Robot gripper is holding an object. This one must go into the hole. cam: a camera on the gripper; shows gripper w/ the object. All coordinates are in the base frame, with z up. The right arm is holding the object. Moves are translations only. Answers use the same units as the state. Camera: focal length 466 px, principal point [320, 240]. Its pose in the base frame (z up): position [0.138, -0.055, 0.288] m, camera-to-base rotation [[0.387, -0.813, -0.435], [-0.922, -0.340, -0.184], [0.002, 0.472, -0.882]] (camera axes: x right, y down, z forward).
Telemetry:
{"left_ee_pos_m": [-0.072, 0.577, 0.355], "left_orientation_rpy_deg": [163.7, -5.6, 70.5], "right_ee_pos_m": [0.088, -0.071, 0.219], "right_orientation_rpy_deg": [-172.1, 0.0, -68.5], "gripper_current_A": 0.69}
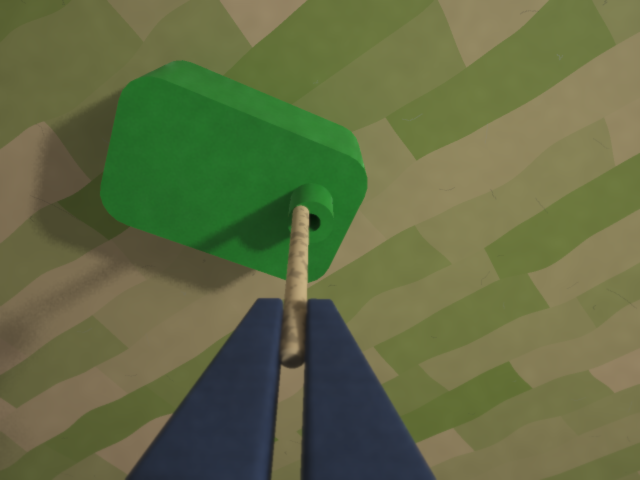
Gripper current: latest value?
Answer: 0.69 A

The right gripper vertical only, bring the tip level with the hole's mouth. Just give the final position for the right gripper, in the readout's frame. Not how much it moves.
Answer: [0.088, -0.071, 0.219]
